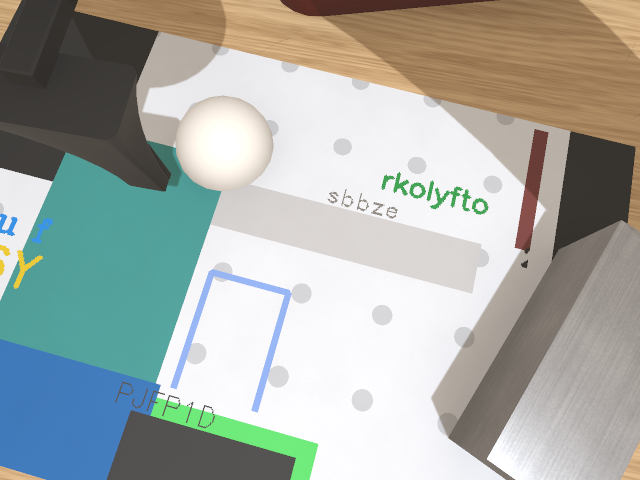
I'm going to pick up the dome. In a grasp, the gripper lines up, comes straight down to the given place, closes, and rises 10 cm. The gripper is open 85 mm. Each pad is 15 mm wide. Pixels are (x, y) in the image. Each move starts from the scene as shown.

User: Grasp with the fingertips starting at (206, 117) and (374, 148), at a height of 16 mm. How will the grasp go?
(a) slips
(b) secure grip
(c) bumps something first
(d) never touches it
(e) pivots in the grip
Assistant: c

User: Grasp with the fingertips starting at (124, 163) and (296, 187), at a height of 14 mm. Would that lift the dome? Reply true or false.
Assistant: false
